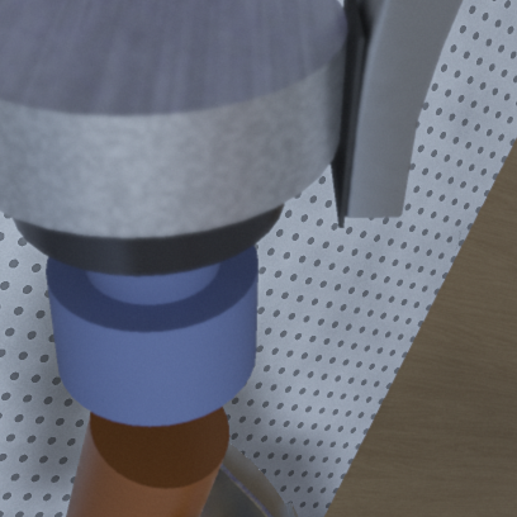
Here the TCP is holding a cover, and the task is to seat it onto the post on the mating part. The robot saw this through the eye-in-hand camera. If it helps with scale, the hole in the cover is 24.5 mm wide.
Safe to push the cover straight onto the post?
Not yet. Tilt the cover's tail end 14 degrees to the right and 5 degrees nearer to the camera, pivoting on its leading end. Shift the cover 3.9 mm to the right and 2.8 mm nearer to the camera. Then push it straight on.
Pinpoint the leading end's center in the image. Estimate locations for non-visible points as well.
[157, 352]
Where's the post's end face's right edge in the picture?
[228, 444]
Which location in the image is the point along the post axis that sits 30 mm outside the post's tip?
[199, 304]
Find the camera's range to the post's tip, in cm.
16.1 cm
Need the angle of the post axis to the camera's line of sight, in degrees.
36
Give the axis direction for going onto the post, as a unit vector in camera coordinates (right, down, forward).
[-0.24, 0.73, 0.64]
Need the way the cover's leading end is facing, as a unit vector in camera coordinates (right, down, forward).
[-0.01, 0.84, 0.55]
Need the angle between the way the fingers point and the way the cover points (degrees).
10
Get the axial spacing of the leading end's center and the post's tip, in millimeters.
13.8
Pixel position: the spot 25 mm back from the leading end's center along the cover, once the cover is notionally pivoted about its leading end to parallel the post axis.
[190, 241]
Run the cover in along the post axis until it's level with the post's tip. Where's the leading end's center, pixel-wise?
[142, 404]
